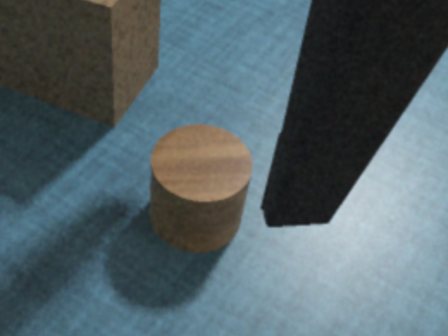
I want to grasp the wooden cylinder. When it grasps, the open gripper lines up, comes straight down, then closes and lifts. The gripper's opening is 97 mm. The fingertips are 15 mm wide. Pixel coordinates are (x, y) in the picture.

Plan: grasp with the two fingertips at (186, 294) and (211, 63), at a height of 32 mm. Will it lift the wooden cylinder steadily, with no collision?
No
